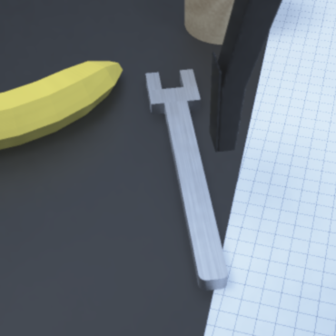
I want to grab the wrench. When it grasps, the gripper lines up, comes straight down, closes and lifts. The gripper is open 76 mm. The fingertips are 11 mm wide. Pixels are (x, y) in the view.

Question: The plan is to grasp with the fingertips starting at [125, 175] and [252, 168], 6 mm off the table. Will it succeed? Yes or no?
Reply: Yes
